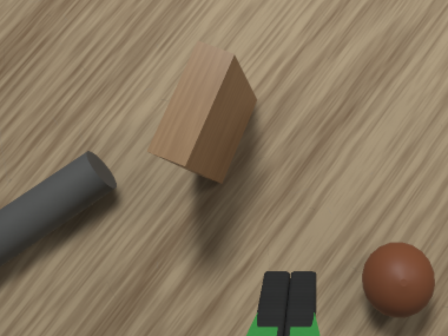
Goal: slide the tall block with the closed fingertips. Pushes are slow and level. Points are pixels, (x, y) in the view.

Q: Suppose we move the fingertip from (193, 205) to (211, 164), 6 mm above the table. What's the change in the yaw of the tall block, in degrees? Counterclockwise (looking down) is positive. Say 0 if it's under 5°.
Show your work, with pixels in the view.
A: In the view, it goes mostly up.
The center of mass is at (211, 121). Projected to the push's height, it's at (224, 134).
The push's line passes through the center of mass.
Pushing up, through the center of mass, slides it with almost no turn.
Answer: 0
